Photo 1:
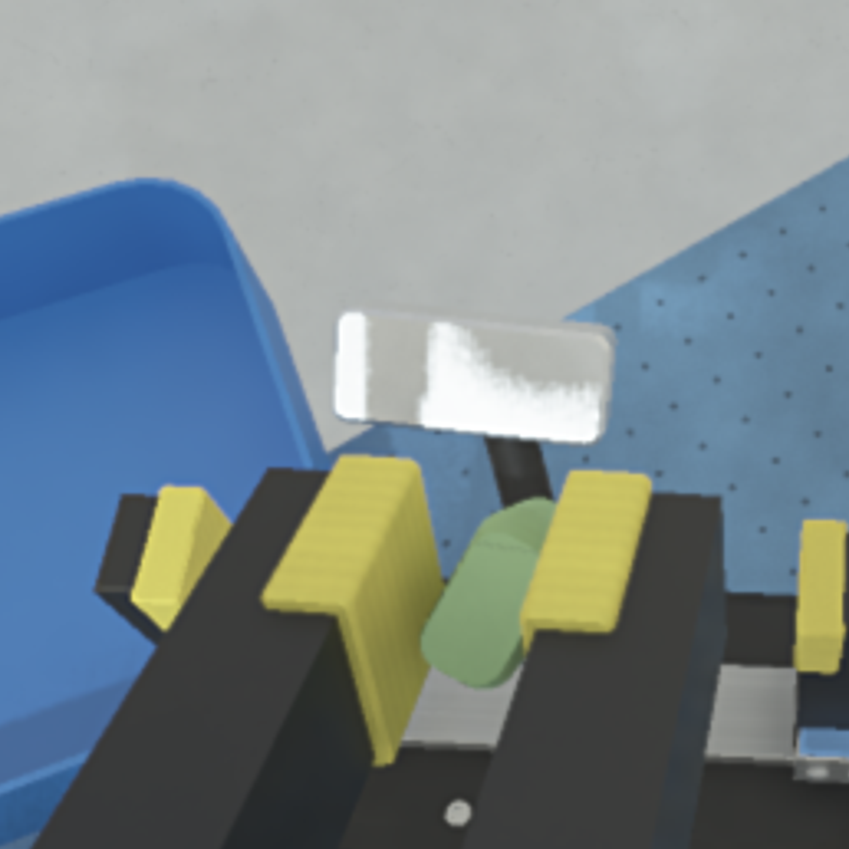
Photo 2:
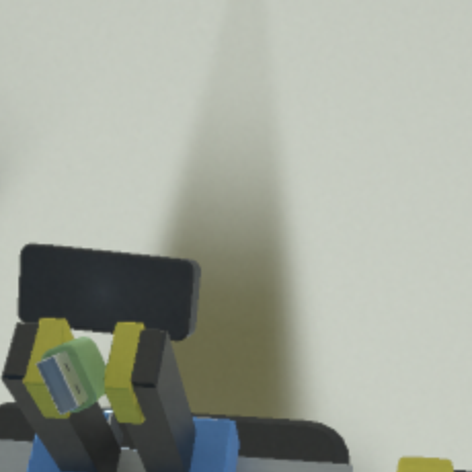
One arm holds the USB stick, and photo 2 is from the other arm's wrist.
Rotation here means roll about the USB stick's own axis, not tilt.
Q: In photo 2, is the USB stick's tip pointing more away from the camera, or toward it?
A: Toward
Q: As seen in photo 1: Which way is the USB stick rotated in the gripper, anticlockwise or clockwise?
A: Clockwise
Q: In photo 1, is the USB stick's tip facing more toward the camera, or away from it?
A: Away
